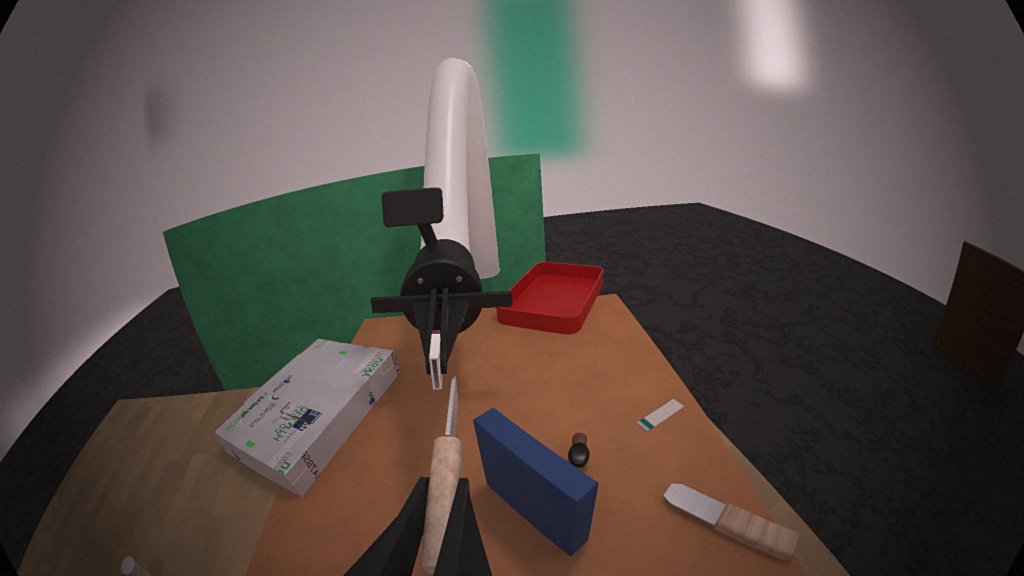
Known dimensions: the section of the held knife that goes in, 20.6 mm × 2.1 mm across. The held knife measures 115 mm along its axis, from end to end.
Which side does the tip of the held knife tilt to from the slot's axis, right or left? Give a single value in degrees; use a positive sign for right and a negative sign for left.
5
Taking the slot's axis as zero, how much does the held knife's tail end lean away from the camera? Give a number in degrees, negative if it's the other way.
5
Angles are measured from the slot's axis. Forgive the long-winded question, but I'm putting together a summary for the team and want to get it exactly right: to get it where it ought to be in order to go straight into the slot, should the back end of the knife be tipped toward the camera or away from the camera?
Toward
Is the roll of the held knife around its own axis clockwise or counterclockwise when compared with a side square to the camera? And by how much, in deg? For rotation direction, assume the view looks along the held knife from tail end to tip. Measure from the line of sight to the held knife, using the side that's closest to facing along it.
8° counterclockwise
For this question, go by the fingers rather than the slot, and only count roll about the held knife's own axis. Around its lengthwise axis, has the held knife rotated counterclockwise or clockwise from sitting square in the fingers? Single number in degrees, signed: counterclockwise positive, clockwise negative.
-2
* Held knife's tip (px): (455, 385)
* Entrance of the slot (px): (435, 374)
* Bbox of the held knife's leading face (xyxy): [454, 376, 457, 393]
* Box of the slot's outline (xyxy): [431, 359, 439, 388]
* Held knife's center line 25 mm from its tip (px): (452, 415)
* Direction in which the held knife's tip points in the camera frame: [-0.06, -0.44, 0.90]
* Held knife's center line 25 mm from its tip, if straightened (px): (456, 413)
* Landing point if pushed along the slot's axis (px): (455, 374)
